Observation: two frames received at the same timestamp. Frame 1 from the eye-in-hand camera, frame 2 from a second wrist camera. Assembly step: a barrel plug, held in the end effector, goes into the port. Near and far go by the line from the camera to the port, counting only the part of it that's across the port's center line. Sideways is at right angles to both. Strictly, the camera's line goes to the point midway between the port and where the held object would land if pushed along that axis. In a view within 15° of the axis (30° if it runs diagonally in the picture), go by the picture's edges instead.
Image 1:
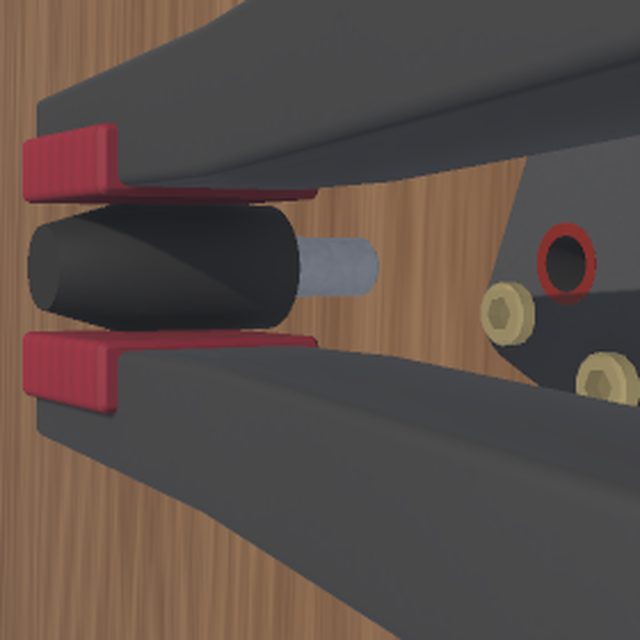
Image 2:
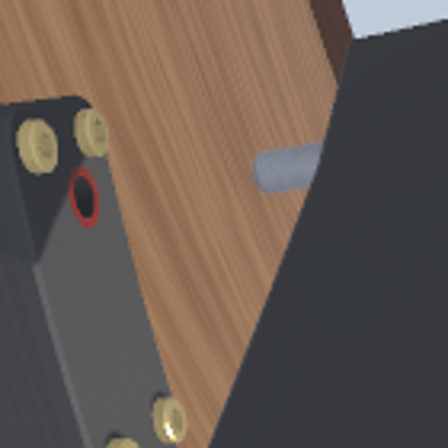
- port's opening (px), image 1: x=565, y=263
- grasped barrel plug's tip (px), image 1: x=367, y=266
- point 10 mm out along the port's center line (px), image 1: x=486, y=265
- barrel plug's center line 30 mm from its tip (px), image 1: x=75, y=267
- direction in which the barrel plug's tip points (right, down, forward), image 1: [0.91, 0.00, 0.41]
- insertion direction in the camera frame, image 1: [0.91, -0.01, 0.41]
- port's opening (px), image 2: x=84, y=197
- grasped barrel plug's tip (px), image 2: x=257, y=173
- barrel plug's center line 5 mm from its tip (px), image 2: x=296, y=167
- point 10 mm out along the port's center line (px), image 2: x=154, y=189
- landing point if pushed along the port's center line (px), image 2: x=84, y=196
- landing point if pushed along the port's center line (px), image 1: x=565, y=263
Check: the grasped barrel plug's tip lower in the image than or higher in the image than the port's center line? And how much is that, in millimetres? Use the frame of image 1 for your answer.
0.0 mm
